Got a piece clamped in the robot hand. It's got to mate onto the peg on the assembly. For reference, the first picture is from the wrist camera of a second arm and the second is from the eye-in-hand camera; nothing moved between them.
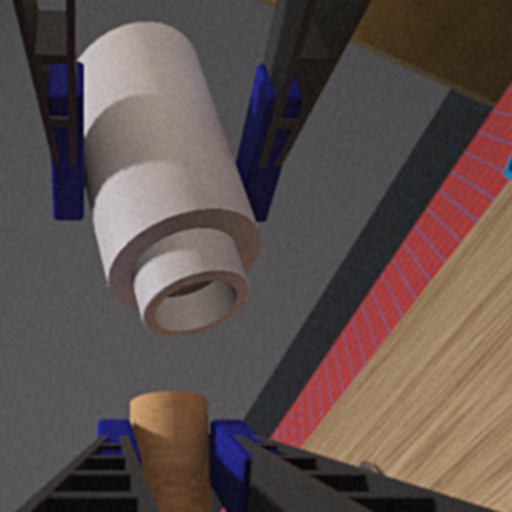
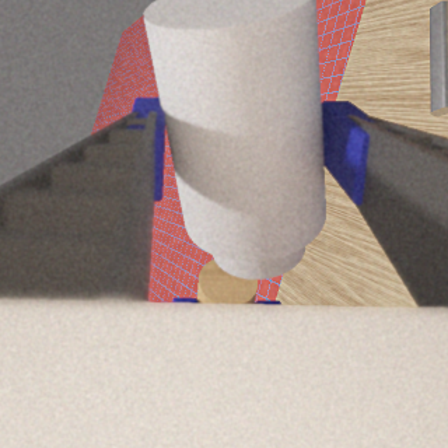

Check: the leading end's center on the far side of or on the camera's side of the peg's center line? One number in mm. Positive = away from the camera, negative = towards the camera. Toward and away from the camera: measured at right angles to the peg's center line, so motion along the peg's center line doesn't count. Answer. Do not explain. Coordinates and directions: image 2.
-3.7
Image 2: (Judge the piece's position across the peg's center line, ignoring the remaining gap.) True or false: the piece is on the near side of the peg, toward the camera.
True
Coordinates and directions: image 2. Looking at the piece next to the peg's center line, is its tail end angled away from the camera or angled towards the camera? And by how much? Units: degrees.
6° away
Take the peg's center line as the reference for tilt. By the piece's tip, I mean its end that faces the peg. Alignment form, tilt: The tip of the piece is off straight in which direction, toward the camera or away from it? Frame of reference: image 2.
The tip is off straight by 6° toward the camera.
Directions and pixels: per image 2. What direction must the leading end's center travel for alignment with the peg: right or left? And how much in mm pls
7.0 mm left
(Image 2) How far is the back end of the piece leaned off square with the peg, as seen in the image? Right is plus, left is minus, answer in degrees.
-12°
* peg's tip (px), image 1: (168, 402)
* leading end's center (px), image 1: (195, 307)
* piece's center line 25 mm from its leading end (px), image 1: (170, 220)
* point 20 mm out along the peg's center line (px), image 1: (166, 321)
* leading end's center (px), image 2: (258, 246)
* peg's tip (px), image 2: (228, 280)
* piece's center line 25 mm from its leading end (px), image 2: (248, 169)
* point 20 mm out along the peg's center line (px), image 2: (233, 235)
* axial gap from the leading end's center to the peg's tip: 21.2 mm
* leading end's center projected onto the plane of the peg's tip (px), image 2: (250, 295)
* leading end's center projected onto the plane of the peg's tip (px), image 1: (198, 396)
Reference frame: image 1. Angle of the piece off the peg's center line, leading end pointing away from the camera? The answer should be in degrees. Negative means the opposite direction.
-7
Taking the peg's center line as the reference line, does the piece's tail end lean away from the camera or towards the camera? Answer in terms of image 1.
away
